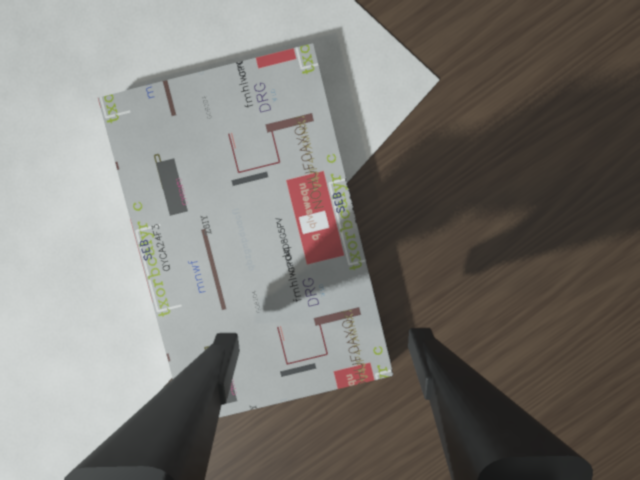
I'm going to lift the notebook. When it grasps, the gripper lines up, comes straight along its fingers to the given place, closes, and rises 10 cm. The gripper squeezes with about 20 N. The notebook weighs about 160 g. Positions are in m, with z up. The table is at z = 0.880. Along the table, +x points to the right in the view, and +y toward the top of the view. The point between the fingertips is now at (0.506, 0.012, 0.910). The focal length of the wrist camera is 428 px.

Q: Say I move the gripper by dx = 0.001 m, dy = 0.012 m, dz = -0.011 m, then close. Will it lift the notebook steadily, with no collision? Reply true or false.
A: false
